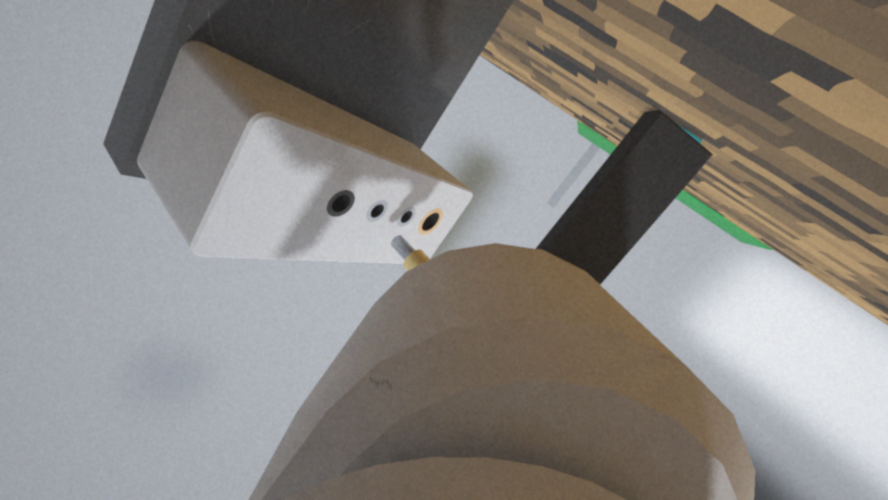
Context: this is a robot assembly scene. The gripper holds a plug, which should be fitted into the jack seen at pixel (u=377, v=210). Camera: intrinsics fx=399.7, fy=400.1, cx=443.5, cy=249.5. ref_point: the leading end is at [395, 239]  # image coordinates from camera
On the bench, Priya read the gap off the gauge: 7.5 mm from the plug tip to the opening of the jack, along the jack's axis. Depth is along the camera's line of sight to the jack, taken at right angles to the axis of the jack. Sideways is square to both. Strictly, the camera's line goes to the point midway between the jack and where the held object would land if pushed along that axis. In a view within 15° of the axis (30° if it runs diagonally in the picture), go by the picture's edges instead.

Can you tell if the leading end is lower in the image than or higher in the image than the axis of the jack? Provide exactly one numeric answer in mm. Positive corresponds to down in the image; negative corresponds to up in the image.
2.7
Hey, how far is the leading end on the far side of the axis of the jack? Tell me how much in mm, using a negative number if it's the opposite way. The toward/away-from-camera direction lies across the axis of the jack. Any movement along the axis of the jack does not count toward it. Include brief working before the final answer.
Leading end at [395, 239], jack at [377, 210]
Gap along the axis ≈ 7.5 mm
Pushed straight in, it lands at [383, 227]
Its miss has a component of 16.3 px away from the camera
Scale that way ≈ 1.56 px/mm
Offset = 16.3 / 1.56 = 10.4 mm
Final answer: 10.4
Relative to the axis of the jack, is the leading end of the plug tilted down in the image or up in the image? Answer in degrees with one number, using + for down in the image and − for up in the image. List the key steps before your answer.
Leading end at [395, 239]
10 mm back along its center line: [411, 256]
If it were straight, that would be at [411, 256]
The difference has a component of 0.8 px down in the image
At about 2.75 px/mm, that's 0.8 / 2.75 = 0.3 mm
Its back end leans asin(0.3 / 10) = 2° that way, so its leading end points up in the image
Final answer: -2
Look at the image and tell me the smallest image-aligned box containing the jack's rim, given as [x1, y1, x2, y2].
[370, 204, 384, 217]
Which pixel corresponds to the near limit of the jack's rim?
[373, 207]
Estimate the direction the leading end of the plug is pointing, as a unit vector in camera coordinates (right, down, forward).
[-0.64, -0.64, 0.42]
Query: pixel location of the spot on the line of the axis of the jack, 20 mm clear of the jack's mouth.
[411, 245]
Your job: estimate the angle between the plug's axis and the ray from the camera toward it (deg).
59°
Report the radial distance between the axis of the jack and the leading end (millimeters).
10.8 mm
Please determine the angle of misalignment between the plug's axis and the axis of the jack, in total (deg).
2°
